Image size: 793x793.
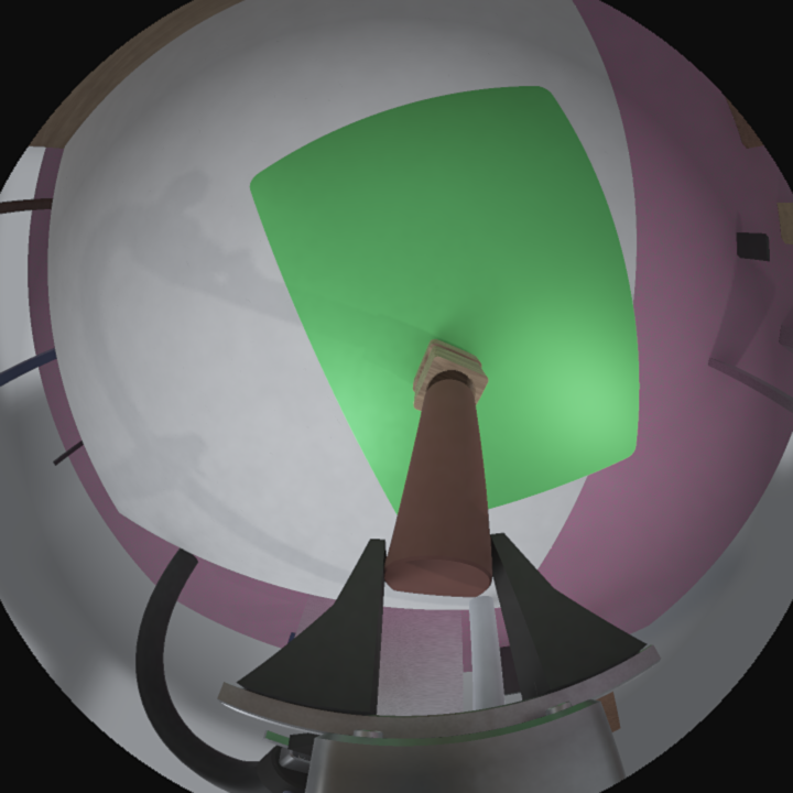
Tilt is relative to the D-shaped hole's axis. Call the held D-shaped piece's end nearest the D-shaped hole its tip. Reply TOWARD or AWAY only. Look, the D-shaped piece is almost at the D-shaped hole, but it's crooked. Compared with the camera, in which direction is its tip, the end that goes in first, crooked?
TOWARD

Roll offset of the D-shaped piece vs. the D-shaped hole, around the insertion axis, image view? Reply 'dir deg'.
ccw 22

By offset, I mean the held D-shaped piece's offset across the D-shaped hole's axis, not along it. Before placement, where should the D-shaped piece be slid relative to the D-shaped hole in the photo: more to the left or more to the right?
It should be slid more to the right.

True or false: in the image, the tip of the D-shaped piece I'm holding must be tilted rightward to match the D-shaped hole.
False
